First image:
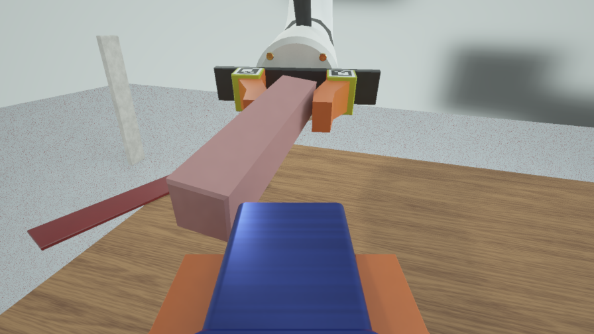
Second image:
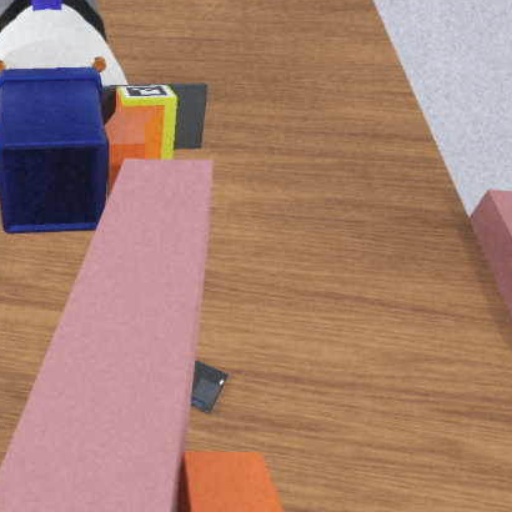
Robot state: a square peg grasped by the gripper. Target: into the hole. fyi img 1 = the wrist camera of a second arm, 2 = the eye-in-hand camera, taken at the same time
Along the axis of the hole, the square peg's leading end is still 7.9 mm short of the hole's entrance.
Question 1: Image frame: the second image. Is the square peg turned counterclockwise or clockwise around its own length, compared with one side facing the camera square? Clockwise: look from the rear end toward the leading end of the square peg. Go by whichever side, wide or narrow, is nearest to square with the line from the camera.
Counterclockwise

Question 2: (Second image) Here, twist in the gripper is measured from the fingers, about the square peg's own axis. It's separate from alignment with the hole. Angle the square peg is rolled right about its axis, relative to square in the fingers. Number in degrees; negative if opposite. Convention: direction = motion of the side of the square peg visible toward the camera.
-5

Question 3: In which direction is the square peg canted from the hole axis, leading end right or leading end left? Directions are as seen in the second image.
Right

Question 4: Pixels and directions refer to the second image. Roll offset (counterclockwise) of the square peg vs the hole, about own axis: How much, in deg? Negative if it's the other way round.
6

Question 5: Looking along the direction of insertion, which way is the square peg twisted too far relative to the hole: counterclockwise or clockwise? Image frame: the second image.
counterclockwise

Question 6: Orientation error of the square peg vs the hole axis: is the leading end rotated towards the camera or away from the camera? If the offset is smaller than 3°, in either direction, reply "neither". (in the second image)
Away
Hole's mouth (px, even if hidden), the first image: (291, 240)
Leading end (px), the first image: (198, 214)
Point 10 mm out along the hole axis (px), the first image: (291, 217)
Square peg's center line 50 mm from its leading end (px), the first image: (263, 136)
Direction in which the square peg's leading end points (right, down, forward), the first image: [-0.29, 0.55, -0.78]
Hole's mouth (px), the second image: (52, 191)
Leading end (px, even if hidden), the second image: (168, 195)
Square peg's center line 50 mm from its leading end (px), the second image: (133, 344)
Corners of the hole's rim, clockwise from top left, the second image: (1, 153), (97, 150), (96, 224), (11, 228)
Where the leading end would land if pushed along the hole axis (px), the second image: (163, 177)
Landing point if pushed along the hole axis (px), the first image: (189, 232)

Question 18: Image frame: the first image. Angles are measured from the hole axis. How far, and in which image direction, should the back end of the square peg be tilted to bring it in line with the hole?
15° to the left

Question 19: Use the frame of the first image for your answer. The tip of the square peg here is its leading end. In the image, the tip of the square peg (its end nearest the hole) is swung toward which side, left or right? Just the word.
left
